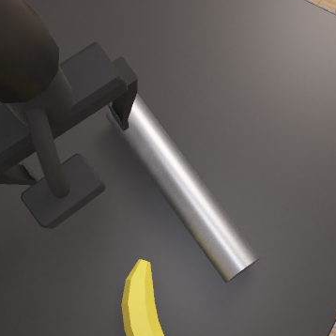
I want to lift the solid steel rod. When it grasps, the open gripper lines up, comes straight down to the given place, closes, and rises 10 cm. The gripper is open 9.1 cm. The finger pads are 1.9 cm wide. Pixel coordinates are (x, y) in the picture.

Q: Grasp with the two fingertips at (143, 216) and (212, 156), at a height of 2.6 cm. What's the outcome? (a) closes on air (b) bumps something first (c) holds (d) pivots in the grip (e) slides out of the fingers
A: e
